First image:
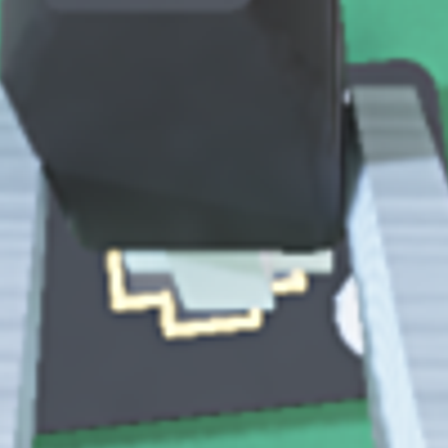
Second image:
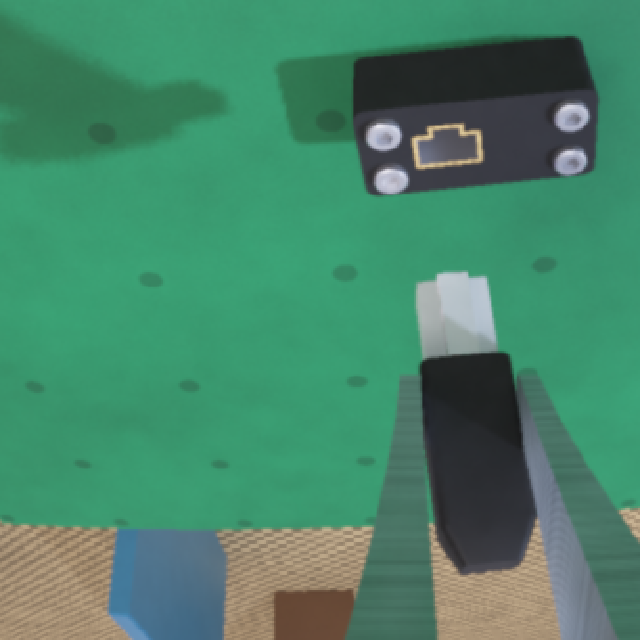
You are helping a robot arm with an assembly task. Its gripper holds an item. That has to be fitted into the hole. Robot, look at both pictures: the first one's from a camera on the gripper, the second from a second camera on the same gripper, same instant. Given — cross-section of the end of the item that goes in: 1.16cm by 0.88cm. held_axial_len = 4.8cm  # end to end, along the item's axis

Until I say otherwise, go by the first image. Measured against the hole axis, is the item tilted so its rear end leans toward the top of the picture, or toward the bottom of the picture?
up
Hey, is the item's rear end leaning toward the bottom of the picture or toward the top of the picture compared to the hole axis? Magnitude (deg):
up, 10.5°
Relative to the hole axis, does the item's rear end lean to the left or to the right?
left
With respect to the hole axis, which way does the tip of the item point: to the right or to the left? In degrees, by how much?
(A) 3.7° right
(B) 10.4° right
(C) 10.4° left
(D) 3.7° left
A
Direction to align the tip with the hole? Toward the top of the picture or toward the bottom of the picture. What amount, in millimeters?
up, 1.1 mm
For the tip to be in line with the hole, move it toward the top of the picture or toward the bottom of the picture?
up
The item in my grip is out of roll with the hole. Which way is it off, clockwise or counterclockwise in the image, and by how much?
Clockwise, by 6.9°.
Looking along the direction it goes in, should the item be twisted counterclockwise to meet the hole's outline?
Yes.
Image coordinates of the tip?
(231, 215)
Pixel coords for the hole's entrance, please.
(203, 239)
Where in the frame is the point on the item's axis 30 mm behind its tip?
(186, 54)
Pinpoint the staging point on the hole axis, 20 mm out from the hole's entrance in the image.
(197, 217)
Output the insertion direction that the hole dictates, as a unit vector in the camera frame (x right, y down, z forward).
[0.04, 0.18, 0.98]
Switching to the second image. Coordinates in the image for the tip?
(449, 287)
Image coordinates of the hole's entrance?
(447, 149)
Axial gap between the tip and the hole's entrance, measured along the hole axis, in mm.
35.5 mm
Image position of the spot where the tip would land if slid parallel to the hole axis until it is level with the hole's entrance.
(436, 145)
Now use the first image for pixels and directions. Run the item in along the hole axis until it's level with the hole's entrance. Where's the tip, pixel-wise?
(235, 254)
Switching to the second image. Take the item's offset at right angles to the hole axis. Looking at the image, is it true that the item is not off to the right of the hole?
Yes
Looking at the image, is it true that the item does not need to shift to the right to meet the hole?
No
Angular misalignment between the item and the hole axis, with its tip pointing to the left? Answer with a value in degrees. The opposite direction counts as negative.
2.6
